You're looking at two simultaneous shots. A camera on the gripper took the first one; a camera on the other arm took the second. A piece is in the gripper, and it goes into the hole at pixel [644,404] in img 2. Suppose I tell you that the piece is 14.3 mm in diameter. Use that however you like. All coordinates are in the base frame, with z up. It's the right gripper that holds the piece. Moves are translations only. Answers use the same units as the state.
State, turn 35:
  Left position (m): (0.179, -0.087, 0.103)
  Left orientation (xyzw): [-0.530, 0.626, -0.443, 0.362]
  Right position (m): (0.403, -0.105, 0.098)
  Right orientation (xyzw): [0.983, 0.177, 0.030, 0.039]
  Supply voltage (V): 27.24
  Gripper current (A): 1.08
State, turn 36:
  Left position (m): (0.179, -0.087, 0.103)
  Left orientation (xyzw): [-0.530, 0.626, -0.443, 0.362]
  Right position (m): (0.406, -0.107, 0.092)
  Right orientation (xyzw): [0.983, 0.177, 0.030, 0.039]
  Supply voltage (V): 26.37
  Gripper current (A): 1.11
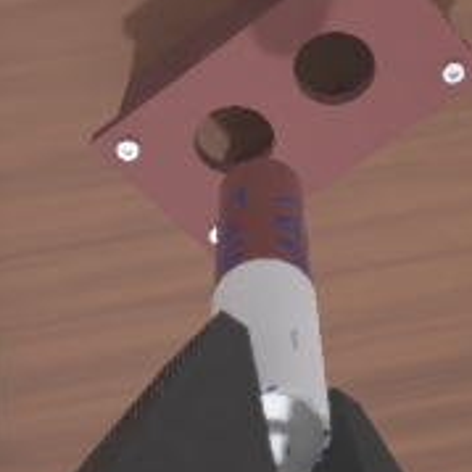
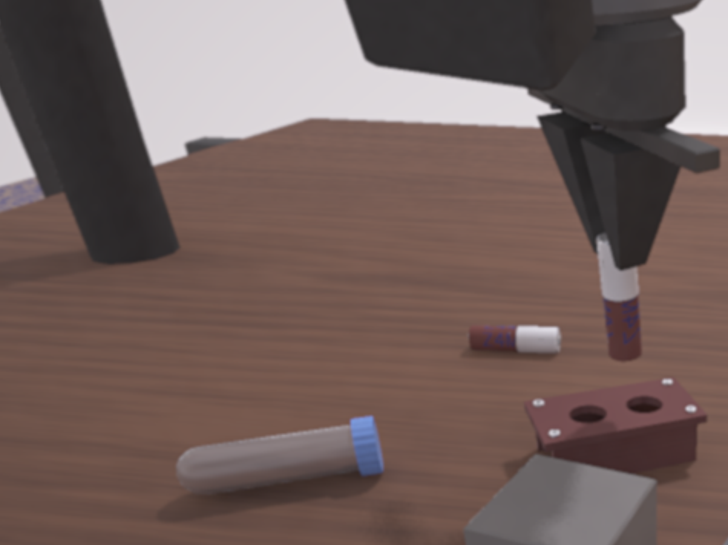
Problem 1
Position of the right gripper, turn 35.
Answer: (0.403, -0.105, 0.098)
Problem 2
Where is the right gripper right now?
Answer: (0.406, -0.107, 0.092)
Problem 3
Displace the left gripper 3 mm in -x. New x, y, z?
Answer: (0.176, -0.087, 0.103)
